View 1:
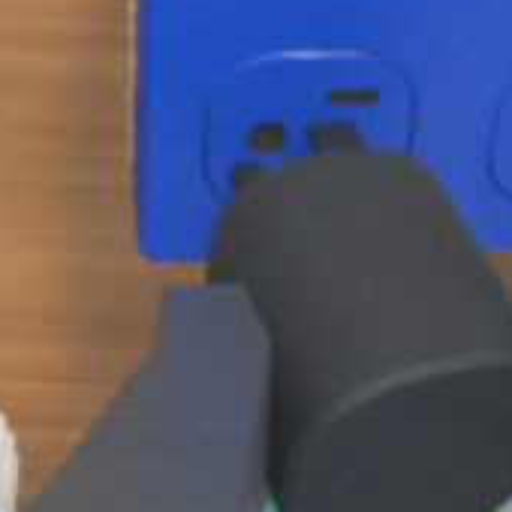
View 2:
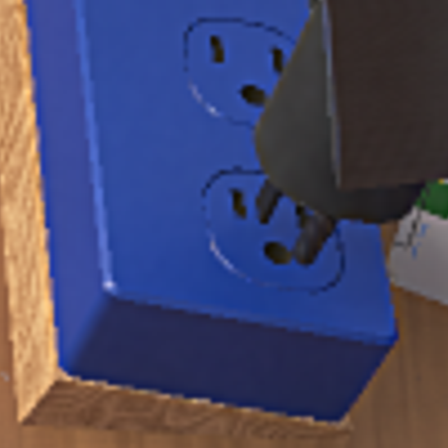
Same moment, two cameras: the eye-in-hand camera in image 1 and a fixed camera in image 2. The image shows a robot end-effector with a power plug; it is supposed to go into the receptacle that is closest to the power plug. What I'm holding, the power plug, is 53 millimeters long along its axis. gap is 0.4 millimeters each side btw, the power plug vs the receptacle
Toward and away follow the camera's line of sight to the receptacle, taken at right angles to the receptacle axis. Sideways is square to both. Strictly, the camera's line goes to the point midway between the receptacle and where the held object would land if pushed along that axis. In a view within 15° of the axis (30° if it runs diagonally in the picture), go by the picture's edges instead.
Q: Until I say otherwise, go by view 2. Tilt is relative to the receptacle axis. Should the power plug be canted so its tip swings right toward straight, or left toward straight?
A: Left

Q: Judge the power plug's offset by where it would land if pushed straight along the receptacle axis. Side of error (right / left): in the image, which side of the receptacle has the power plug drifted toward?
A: Right

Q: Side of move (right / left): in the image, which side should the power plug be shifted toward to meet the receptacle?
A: Left

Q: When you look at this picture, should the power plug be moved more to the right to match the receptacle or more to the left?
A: left

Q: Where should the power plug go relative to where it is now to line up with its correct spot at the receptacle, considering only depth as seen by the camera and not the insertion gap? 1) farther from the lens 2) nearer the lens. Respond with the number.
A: 1

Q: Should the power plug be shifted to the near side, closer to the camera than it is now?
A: No

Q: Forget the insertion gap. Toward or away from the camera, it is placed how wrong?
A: Too much toward the camera

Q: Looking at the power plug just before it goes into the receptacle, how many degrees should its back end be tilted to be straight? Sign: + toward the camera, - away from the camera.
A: +7°

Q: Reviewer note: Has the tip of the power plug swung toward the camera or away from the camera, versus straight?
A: The tip has swung 7° toward the camera.

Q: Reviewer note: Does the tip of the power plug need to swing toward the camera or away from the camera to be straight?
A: The tip needs to swing 7° away from the camera.
